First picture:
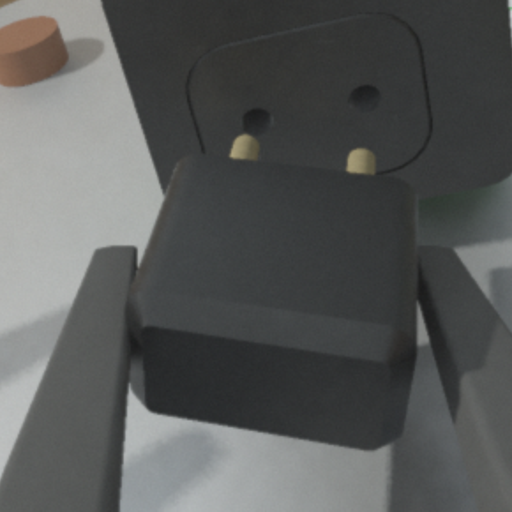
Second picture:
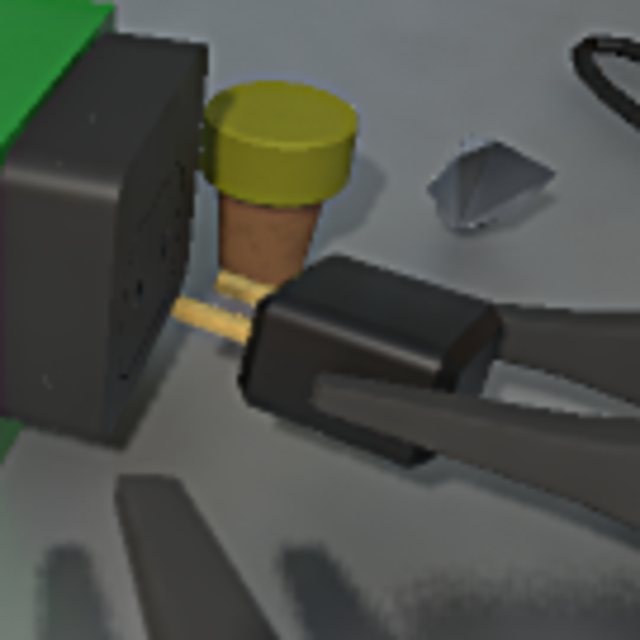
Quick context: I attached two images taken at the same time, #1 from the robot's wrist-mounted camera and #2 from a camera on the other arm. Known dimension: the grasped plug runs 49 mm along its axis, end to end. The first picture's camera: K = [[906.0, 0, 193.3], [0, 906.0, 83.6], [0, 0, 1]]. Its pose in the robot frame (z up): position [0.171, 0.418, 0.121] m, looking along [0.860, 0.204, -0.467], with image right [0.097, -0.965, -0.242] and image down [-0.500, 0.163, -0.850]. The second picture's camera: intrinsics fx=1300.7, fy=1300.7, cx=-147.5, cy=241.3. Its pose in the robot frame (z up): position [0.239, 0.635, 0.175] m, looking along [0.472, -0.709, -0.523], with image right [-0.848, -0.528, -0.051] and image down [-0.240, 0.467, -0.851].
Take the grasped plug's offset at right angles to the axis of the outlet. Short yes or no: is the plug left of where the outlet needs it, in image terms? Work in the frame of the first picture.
Yes
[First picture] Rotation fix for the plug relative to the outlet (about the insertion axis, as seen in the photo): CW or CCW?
CCW
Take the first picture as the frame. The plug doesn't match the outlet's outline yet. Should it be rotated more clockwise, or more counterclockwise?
It should be rotated more counterclockwise.
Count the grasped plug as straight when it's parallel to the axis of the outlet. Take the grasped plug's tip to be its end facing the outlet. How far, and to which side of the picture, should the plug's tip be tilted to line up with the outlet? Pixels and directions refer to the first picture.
12° to the left
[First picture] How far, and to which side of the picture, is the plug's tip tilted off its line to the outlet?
12° to the right
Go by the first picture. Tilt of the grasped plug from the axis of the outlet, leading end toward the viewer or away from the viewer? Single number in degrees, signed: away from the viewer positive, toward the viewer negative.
-1
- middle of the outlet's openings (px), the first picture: (310, 110)
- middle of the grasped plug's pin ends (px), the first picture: (304, 150)
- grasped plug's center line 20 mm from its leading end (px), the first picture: (289, 230)
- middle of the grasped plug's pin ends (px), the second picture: (197, 293)
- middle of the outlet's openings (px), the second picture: (152, 269)
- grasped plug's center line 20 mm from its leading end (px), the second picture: (301, 329)
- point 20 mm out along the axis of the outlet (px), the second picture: (259, 290)
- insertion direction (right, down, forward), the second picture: [-0.90, -0.19, 0.40]
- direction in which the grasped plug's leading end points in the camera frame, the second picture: [-0.78, -0.31, 0.54]
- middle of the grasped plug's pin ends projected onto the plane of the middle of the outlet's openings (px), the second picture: (147, 282)
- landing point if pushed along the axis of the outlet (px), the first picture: (298, 121)
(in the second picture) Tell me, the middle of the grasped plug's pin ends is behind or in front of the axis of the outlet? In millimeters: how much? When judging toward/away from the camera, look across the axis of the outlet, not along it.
1 mm in front
